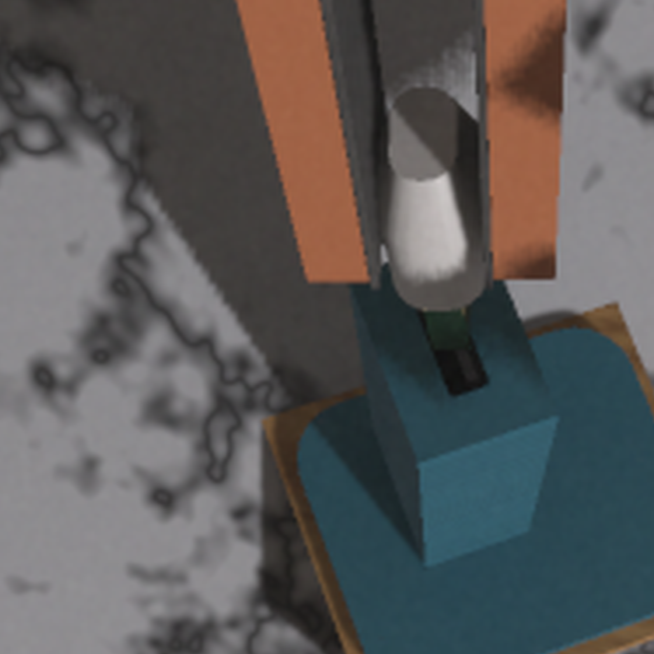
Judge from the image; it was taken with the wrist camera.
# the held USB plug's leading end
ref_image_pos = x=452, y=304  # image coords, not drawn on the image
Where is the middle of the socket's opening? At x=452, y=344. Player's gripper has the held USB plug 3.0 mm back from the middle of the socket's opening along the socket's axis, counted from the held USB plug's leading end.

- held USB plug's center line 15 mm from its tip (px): x=439, y=228
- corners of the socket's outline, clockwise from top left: x=413, y=305, x=454, y=291, x=490, y=384, x=450, y=398
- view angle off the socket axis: 26°
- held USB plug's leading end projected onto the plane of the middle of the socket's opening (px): x=451, y=317
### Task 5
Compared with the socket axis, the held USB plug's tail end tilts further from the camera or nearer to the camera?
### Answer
further
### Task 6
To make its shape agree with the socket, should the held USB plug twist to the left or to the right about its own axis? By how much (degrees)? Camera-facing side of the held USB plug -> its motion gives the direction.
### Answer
21° right
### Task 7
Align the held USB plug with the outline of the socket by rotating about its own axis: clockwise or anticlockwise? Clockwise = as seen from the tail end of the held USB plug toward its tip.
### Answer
anticlockwise
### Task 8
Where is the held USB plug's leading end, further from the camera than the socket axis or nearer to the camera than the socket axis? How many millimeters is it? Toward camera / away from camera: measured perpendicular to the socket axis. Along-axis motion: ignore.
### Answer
3.6 mm further
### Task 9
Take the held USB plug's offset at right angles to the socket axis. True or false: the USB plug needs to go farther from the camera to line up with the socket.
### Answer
False
